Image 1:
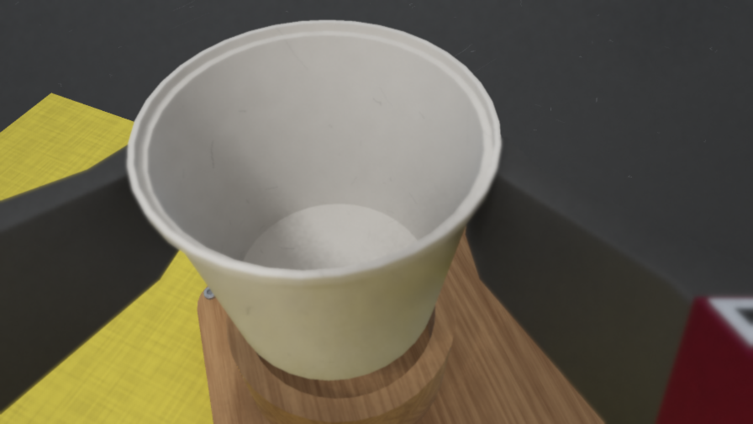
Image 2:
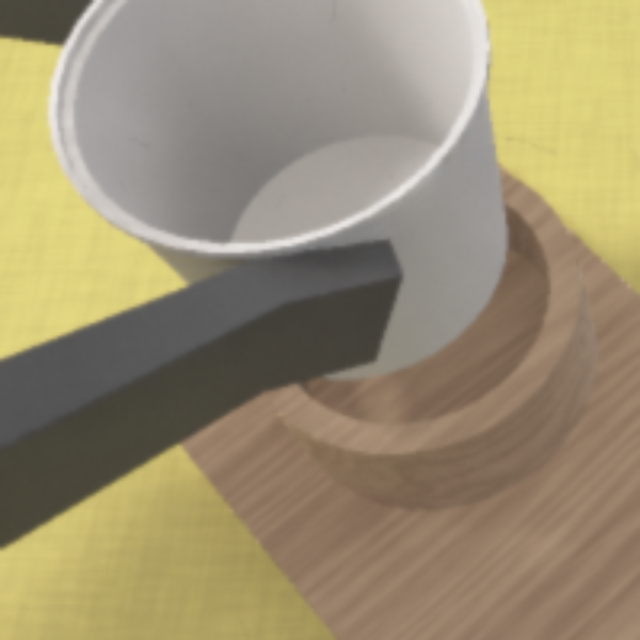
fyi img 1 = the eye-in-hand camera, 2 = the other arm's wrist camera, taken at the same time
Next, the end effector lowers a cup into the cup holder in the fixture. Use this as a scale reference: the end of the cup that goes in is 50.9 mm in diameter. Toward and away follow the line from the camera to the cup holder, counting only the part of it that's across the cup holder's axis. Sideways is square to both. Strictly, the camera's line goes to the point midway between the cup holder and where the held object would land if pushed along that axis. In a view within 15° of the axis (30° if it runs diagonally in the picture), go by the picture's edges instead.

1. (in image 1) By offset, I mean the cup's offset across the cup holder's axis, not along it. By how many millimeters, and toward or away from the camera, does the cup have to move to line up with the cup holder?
3.7 mm away from the camera.

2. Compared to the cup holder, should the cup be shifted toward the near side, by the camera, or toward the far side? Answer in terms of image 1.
Toward the far side, 3.7 mm.

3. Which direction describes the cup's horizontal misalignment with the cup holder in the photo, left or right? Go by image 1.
Left

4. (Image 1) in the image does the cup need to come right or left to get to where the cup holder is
right

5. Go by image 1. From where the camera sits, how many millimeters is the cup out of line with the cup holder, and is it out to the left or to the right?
1.2 mm, to the left
